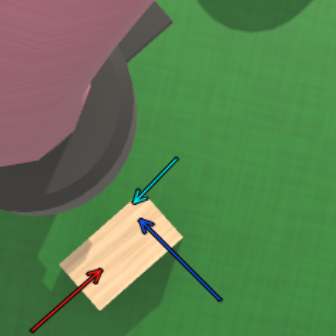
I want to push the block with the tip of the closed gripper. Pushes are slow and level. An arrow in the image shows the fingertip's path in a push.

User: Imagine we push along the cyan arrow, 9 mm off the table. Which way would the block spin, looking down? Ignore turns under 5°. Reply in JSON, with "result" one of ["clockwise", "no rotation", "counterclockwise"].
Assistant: {"result": "counterclockwise"}
